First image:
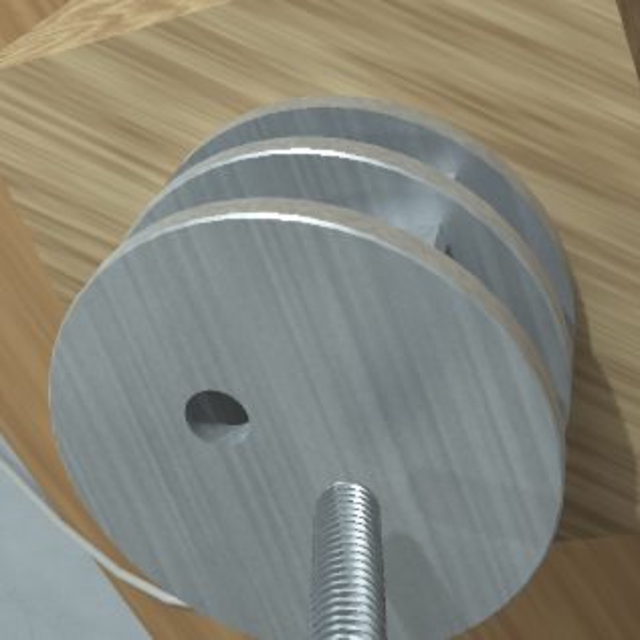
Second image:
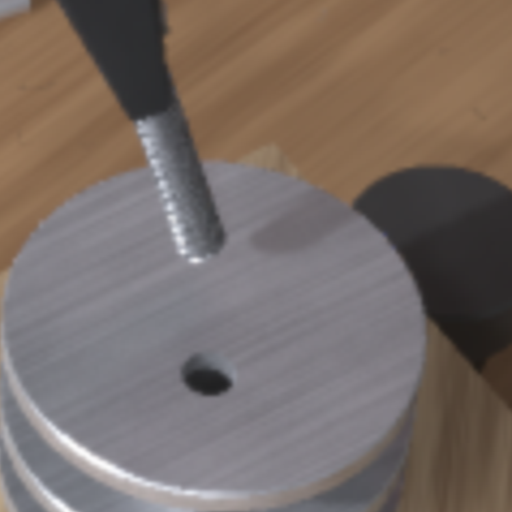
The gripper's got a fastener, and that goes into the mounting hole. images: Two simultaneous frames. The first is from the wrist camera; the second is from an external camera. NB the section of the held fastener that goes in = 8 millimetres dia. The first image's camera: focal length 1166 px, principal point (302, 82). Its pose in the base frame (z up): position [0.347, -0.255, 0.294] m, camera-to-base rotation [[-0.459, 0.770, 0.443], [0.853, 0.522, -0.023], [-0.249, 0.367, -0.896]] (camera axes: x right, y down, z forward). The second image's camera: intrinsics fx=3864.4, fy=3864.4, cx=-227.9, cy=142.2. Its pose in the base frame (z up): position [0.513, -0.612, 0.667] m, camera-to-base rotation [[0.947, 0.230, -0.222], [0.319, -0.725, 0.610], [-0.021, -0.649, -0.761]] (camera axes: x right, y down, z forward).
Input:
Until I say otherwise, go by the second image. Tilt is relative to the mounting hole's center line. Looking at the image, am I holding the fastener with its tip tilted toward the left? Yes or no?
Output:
No
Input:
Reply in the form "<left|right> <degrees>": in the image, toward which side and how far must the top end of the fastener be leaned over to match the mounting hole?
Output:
right 18
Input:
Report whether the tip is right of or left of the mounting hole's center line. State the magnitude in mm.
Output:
Left, 3.0 mm
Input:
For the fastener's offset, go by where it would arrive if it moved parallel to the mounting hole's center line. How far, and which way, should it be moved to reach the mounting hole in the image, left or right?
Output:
3.0 mm right
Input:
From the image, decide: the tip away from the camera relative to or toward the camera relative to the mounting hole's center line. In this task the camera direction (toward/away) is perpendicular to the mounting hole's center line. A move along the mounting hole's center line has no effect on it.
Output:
Away
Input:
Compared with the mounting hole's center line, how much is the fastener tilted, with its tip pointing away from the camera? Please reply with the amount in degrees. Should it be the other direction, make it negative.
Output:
-6
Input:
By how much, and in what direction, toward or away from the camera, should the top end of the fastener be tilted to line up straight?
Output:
6° toward the camera
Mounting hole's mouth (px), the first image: (216, 418)
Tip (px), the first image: (347, 510)
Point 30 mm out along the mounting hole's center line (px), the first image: (126, 598)
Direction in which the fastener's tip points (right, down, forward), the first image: [0.04, -0.12, 0.99]
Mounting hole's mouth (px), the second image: (209, 373)
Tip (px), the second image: (203, 245)
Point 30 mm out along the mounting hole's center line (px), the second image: (222, 254)
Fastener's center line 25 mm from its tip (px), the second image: (163, 131)
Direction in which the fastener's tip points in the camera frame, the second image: [0.31, 0.72, 0.61]
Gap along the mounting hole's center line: 8.4 mm
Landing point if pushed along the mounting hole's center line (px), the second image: (199, 277)
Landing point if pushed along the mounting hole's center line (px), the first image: (361, 464)
